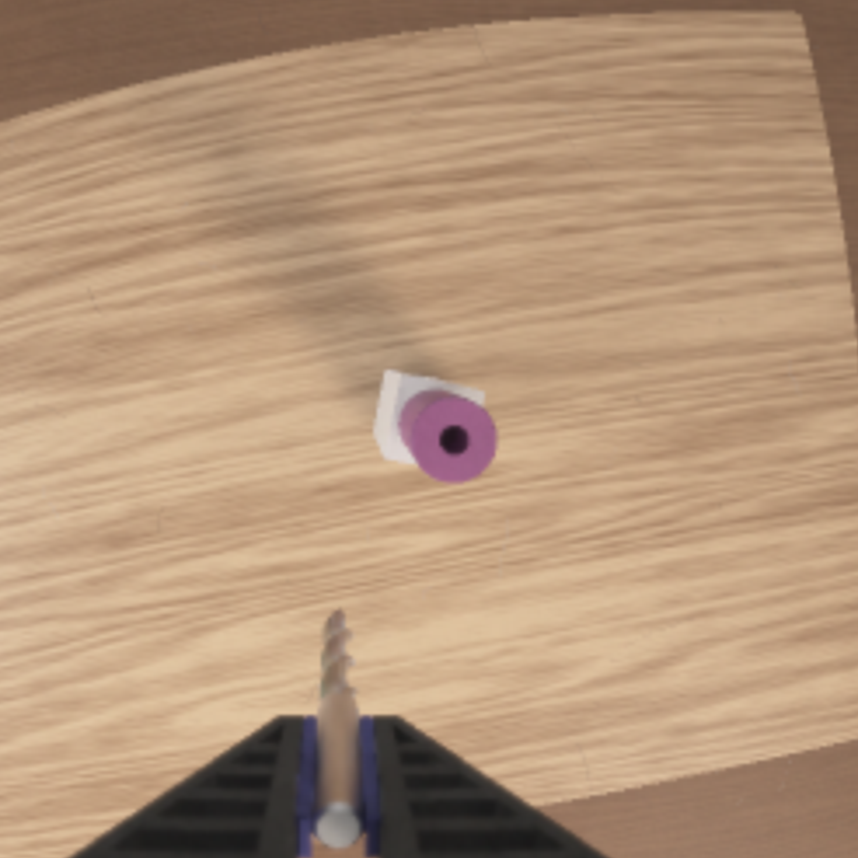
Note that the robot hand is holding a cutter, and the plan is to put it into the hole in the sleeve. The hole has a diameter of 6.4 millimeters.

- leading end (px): (338,623)
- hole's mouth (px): (454,440)
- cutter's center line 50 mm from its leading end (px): (338,722)
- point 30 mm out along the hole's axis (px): (474,455)
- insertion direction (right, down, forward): [0.00, -0.30, 0.95]
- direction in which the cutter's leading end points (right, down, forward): [0.00, -0.30, 0.95]
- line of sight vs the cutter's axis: 16°
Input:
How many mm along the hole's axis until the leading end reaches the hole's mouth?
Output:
Hard to tell when looking along the axis: probably 9 to 30 mm. A side view would settle it.
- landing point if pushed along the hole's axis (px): (338,591)
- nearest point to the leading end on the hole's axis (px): (470,452)
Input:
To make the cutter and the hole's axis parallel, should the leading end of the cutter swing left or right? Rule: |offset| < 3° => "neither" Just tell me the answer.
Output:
neither
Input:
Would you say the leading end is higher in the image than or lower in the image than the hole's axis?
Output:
lower
